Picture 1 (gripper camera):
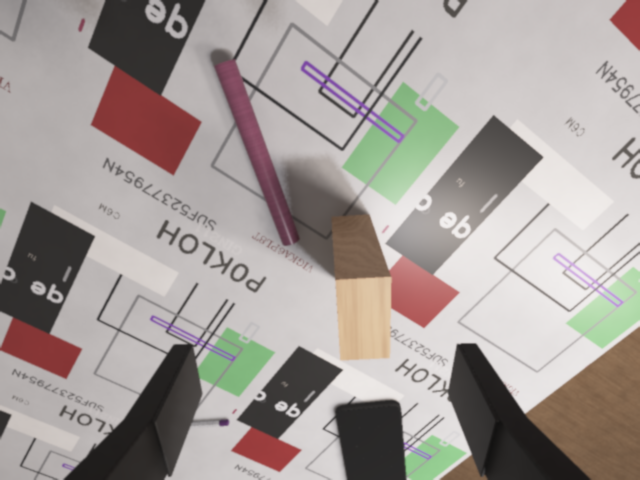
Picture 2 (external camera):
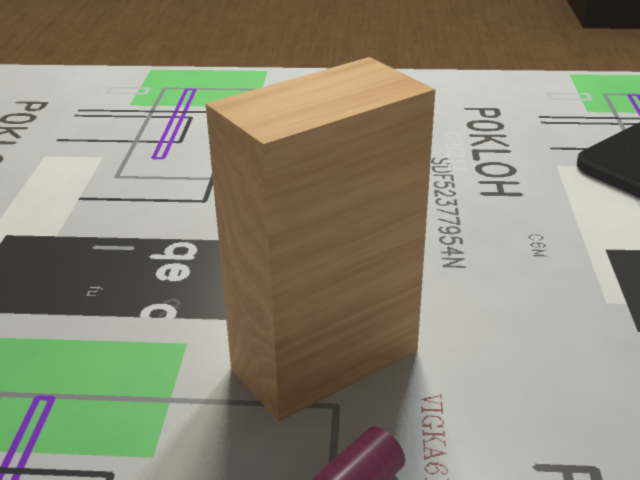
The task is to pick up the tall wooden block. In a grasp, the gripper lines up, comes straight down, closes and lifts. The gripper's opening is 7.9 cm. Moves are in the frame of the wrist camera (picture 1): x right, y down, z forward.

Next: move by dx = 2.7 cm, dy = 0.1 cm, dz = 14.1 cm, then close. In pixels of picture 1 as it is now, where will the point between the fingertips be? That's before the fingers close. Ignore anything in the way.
(360, 298)

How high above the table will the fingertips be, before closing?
8.3 cm

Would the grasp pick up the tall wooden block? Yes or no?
Yes

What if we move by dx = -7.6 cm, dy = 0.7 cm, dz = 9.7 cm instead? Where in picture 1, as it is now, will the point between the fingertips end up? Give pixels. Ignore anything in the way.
(192, 321)

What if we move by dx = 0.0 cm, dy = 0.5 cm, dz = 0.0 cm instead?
(324, 385)

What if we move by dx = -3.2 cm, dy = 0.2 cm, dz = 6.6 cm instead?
(258, 325)

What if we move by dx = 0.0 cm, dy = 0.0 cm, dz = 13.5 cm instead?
(322, 298)
